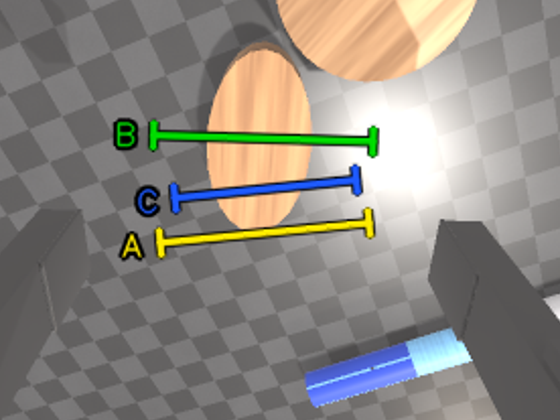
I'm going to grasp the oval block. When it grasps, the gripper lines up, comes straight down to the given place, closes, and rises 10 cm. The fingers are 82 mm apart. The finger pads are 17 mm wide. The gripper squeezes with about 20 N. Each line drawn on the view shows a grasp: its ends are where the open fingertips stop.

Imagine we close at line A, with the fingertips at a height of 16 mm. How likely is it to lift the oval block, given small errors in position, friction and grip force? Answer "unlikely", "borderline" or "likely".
unlikely
